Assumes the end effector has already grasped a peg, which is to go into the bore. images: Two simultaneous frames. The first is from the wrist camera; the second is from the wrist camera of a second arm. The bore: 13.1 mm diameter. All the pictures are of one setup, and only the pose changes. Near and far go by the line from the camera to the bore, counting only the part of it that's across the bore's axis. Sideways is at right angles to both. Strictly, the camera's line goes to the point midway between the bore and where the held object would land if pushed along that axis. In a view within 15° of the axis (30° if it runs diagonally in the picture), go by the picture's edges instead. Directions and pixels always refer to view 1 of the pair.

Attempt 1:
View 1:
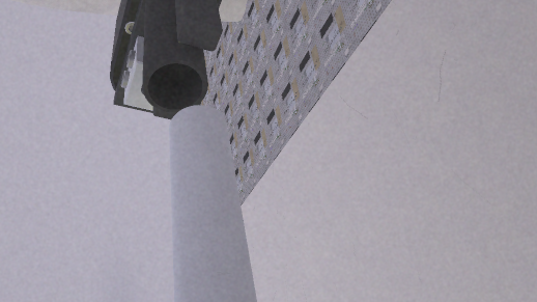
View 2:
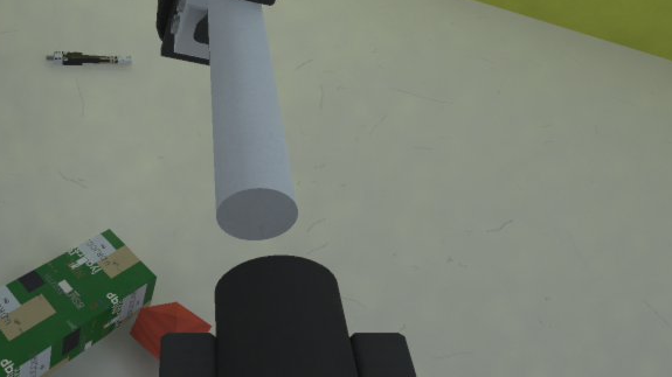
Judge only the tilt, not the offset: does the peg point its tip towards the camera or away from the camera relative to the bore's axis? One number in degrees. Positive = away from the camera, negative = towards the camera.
0

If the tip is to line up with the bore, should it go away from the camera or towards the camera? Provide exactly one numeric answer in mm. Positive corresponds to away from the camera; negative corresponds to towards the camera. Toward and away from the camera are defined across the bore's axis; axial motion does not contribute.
-1

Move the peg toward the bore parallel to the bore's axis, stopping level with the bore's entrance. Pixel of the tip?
(193, 88)

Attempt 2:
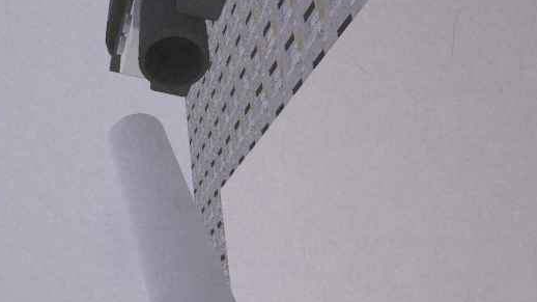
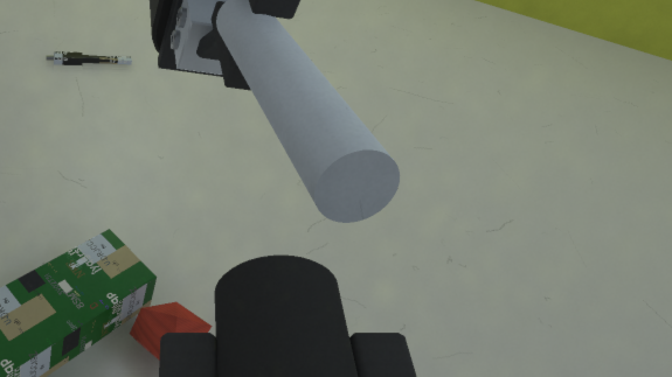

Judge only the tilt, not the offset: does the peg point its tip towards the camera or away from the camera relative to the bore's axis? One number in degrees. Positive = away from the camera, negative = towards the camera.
7

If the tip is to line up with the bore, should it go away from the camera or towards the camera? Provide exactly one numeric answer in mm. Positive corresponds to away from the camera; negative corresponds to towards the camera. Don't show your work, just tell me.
-11

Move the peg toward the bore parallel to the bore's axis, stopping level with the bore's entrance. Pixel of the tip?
(137, 99)

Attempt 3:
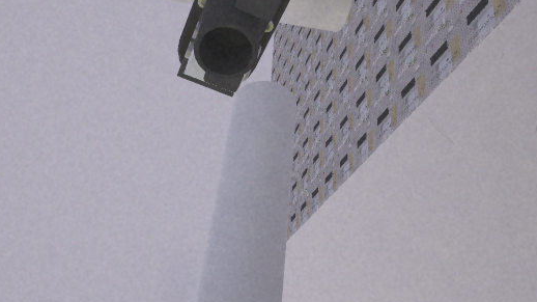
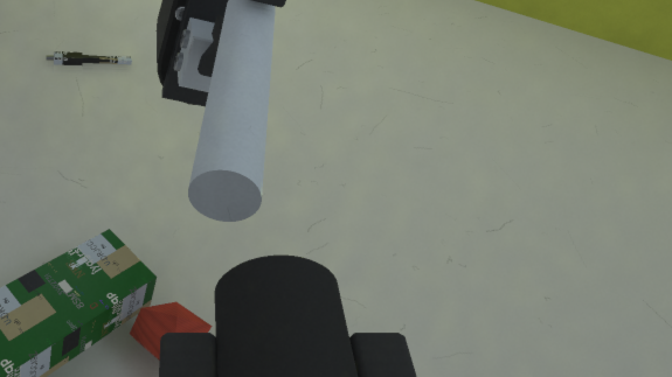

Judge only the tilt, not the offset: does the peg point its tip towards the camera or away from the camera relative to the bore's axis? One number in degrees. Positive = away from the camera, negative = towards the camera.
-9

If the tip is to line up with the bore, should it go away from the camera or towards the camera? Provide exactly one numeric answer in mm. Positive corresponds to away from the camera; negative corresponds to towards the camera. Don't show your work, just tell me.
3

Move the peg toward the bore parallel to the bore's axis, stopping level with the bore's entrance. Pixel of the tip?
(271, 48)

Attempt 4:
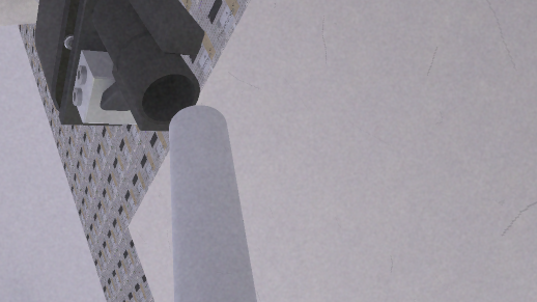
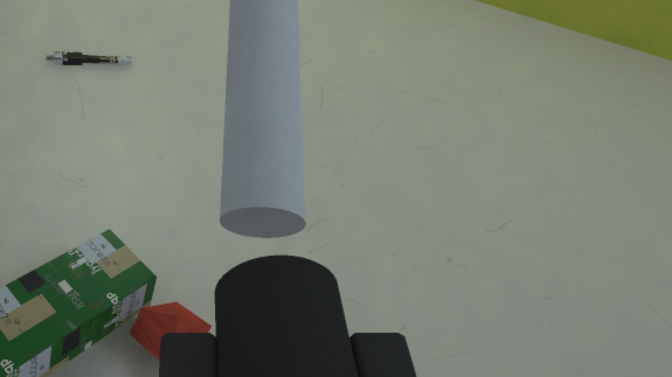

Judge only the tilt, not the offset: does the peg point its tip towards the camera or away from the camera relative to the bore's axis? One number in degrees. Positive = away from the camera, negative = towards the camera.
9

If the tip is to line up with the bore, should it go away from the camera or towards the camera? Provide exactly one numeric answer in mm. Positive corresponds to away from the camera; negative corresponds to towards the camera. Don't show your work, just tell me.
-1

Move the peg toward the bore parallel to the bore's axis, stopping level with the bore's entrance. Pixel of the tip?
(178, 97)

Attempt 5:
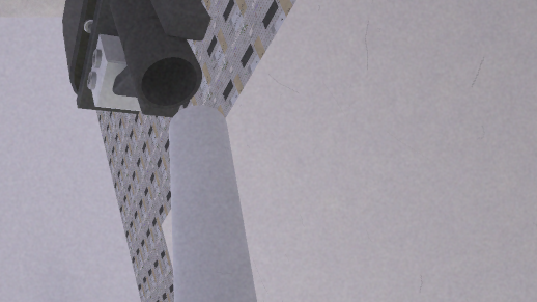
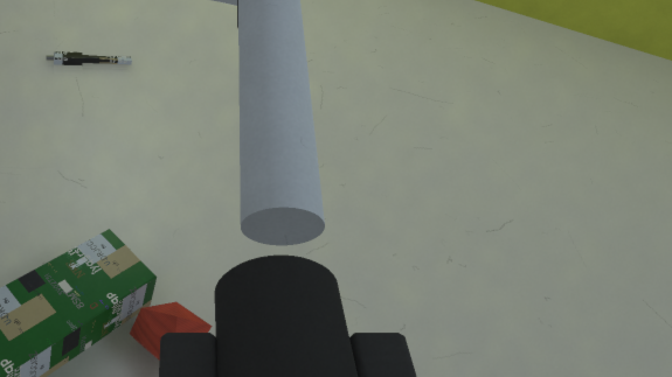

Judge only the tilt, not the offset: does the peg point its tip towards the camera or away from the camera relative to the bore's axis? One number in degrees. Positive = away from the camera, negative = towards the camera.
5

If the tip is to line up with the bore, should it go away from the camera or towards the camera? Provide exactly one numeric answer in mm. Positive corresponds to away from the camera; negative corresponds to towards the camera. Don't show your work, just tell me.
-5

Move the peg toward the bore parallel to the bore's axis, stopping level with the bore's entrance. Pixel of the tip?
(183, 94)

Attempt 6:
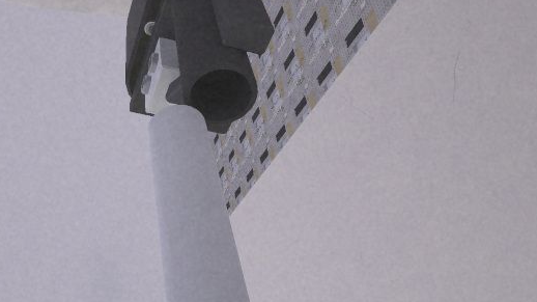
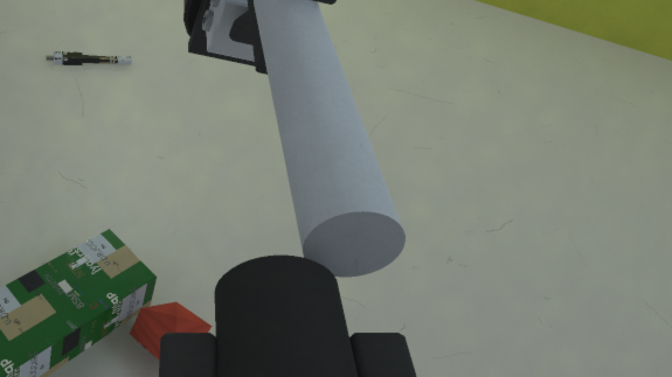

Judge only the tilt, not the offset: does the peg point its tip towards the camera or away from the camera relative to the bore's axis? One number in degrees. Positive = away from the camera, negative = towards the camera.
-1

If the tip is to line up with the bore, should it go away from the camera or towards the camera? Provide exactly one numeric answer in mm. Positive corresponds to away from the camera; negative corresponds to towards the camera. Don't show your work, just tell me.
-5

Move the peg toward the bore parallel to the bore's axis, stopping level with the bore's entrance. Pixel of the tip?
(176, 123)
